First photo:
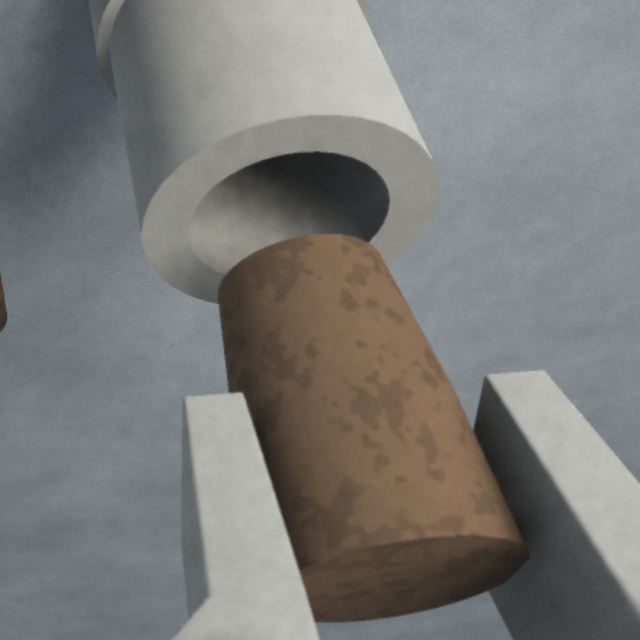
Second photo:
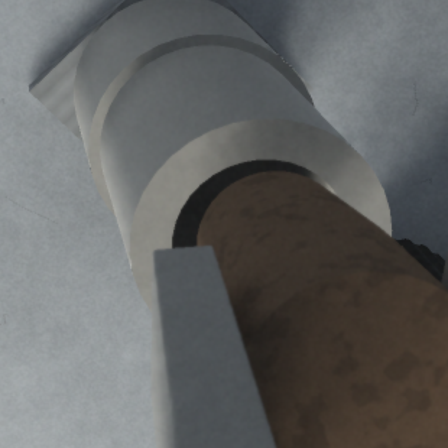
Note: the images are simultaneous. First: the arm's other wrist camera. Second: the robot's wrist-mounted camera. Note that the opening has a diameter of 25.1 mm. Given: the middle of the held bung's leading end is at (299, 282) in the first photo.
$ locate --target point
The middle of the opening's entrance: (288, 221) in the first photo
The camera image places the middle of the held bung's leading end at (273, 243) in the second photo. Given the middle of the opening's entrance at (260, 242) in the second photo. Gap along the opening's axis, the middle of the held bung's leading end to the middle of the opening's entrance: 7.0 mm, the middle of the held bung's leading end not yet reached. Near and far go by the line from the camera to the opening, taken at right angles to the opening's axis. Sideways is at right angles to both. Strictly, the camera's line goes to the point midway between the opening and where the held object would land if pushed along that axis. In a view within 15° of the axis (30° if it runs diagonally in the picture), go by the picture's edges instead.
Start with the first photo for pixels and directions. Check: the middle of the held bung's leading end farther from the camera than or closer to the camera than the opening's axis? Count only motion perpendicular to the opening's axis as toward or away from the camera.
Farther
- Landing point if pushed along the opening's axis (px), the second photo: (258, 220)
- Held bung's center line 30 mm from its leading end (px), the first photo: (377, 527)
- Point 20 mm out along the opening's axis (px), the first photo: (330, 358)
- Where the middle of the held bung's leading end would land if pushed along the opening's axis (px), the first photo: (286, 238)
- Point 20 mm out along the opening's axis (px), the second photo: (306, 320)
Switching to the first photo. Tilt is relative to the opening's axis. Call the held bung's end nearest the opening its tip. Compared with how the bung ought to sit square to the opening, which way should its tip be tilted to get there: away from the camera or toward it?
Away from the camera
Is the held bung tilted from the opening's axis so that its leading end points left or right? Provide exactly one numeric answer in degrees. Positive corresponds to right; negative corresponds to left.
-1
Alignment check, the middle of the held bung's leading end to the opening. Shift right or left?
Right
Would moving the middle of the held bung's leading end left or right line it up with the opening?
Right
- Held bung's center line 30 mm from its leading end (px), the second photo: (348, 365)
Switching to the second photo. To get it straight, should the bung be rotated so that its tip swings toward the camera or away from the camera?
Toward the camera
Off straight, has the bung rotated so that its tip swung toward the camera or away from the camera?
Away from the camera
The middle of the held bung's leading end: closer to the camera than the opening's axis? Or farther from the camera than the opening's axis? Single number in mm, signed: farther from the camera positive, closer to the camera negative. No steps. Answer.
-3.2
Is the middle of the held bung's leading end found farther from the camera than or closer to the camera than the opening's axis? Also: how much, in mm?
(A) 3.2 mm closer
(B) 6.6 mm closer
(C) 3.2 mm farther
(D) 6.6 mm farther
A
